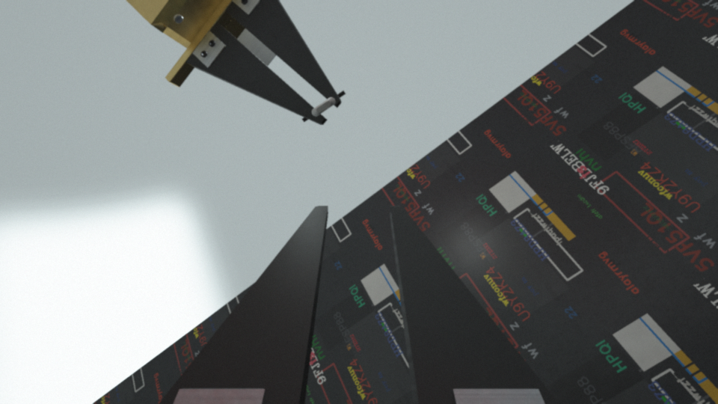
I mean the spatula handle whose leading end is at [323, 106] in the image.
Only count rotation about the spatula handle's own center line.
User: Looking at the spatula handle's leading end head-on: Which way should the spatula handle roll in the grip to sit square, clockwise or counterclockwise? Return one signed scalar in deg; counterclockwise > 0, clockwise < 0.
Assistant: 16
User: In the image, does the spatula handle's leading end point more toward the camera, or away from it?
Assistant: toward
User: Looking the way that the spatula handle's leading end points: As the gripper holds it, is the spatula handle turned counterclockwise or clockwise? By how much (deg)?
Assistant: counterclockwise, 16 deg
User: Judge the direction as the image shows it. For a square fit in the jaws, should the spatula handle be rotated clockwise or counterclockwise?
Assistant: counterclockwise
